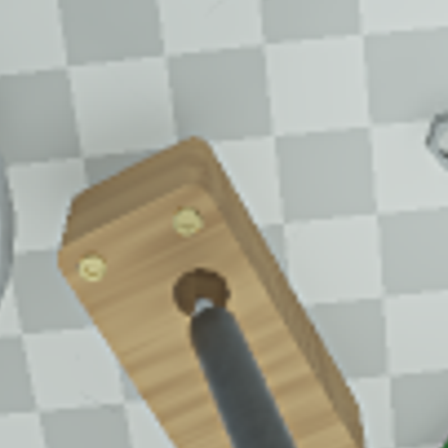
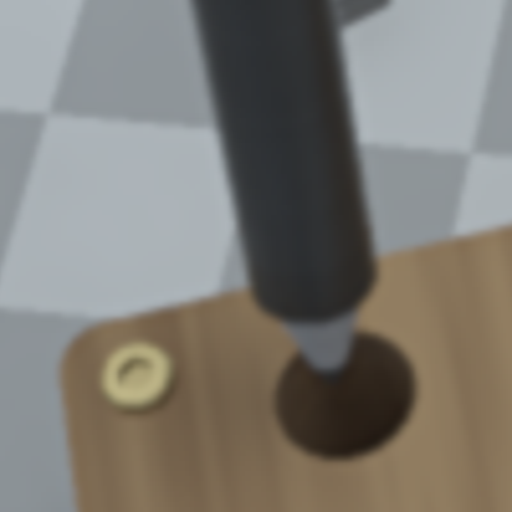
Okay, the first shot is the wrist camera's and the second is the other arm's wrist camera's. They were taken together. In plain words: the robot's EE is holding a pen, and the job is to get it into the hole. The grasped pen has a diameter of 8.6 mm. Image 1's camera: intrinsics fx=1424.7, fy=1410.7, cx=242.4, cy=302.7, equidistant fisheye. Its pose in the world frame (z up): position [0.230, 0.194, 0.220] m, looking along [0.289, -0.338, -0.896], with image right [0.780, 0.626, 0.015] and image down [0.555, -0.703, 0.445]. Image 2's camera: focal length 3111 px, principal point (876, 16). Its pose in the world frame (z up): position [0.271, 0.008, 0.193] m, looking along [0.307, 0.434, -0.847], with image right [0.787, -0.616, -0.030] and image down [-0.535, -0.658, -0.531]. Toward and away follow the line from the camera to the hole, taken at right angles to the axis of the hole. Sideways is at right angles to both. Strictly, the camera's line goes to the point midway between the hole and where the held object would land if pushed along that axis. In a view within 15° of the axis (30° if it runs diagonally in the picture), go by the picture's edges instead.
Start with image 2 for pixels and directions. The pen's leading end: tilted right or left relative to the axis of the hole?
Left

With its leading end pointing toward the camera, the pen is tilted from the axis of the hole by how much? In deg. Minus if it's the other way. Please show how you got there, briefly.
If it were straight, the pen would be seen about 28° from end-on
It's seen about 37° from end-on
Its tail end leans 37 - 28 = 9° away from the camera, so its leading end points toward the camera
Answer: 9
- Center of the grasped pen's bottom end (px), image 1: (200, 298)
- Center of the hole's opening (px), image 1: (201, 294)
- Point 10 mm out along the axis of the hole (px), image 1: (200, 320)
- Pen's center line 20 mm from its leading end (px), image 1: (223, 352)
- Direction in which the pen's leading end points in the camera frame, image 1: [-0.21, -0.44, 0.87]
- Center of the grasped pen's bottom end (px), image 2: (332, 379)
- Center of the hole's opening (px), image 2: (345, 394)
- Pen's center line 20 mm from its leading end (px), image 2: (298, 191)
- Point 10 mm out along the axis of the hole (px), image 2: (319, 330)
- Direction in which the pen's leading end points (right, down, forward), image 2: [-0.02, 0.68, 0.73]
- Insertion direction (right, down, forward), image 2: [0.03, 0.53, 0.85]
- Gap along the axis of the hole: 2.7 mm
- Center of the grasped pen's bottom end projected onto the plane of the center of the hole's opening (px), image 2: (339, 396)
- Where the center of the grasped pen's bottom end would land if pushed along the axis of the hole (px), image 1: (200, 292)

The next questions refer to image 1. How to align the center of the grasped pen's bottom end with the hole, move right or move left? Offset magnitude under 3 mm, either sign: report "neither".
neither
